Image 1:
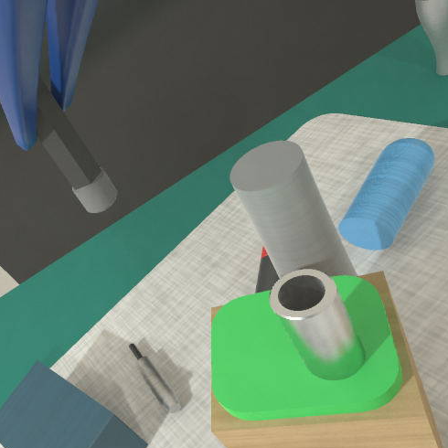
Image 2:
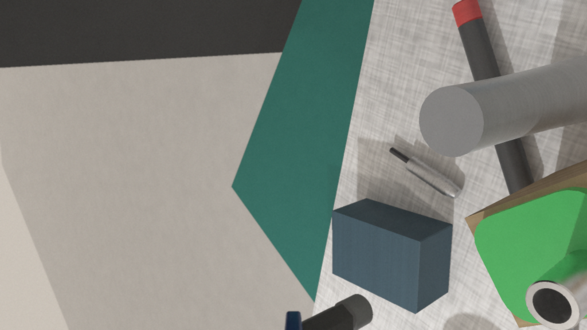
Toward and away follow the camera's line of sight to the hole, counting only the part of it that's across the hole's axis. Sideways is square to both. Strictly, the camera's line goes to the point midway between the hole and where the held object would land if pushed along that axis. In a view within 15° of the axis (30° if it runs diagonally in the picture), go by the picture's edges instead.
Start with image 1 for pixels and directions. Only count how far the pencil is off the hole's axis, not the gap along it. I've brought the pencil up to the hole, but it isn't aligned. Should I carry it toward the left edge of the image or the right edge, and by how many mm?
The right edge, 28.7 mm
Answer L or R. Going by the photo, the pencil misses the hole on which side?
L
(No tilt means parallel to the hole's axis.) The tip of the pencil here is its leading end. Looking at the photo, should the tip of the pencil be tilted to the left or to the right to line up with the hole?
To the right.
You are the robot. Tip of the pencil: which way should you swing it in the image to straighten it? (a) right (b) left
a
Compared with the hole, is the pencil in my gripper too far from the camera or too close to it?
It's too far from the camera.
